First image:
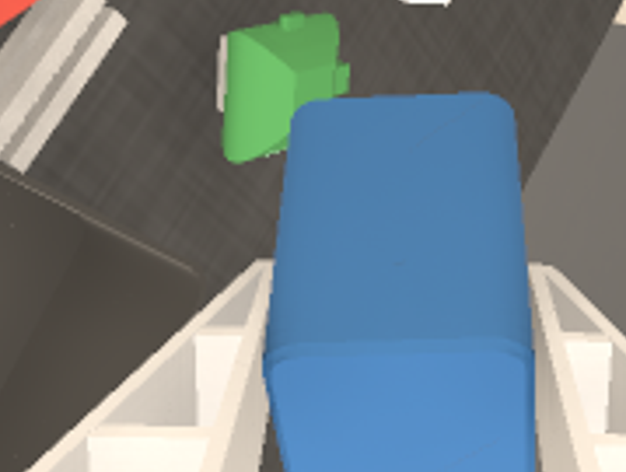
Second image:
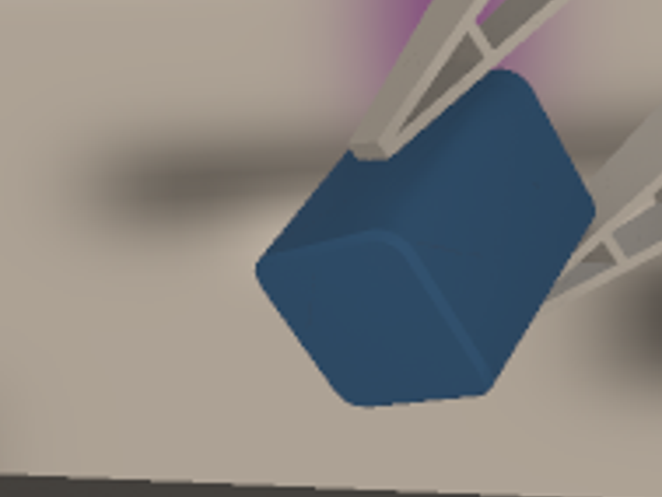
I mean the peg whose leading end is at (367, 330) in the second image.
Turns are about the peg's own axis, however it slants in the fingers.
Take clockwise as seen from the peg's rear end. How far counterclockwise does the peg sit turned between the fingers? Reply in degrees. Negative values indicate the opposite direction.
4
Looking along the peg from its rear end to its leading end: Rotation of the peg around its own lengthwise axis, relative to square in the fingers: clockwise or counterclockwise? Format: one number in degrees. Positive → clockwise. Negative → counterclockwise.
-4
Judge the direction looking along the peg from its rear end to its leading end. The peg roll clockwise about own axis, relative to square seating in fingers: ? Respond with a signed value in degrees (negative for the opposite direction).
-4
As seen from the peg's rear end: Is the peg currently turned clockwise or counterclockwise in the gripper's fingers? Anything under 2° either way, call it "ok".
counterclockwise
